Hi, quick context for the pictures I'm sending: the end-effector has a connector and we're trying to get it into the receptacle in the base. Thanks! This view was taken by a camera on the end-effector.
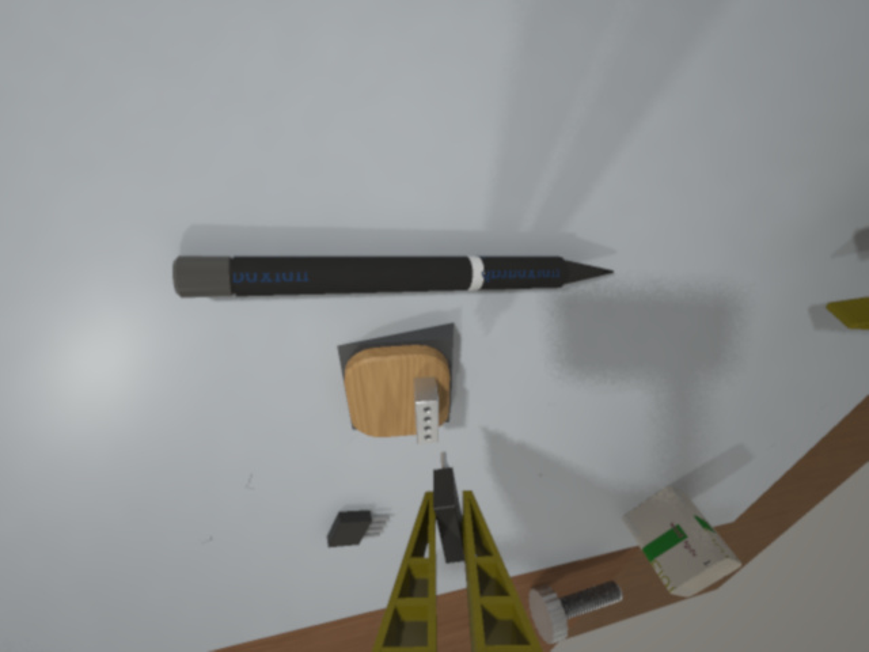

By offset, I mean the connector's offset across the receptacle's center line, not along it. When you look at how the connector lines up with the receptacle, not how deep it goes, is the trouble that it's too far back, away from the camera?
Yes

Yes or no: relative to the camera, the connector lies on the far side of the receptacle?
Yes

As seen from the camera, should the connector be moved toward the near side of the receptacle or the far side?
near

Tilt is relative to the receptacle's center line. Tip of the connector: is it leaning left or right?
Right.

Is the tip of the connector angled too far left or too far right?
Too far right

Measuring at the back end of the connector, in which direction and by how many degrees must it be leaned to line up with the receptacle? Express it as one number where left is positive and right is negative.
-4°

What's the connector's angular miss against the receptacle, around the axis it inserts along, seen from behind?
9 degrees counterclockwise

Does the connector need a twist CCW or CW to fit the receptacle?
It needs a 9° twist CW.

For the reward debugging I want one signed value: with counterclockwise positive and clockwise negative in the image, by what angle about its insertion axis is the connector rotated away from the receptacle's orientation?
9°

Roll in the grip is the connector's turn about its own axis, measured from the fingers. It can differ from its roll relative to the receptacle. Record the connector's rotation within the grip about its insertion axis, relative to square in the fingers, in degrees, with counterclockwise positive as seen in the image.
+9°

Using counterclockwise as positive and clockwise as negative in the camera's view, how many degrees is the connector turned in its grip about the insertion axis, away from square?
+9°

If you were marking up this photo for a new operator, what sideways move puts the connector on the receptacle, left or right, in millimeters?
Left, 4.7 mm

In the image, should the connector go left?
Yes

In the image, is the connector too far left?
No

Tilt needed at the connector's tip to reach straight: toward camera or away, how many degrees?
Toward, 18°

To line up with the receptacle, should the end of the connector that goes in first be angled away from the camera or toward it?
toward

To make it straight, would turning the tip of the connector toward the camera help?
Yes
